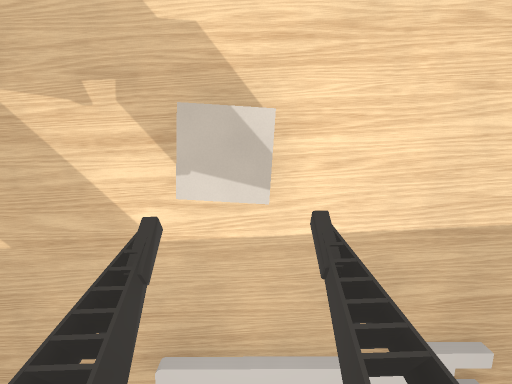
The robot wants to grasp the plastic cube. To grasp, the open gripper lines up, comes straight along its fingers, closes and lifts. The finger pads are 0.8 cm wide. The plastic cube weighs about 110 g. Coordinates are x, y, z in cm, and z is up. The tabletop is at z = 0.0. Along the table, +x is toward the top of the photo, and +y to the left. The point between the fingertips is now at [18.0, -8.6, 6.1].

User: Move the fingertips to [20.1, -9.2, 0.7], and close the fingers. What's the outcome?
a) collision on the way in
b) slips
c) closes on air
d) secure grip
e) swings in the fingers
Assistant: a
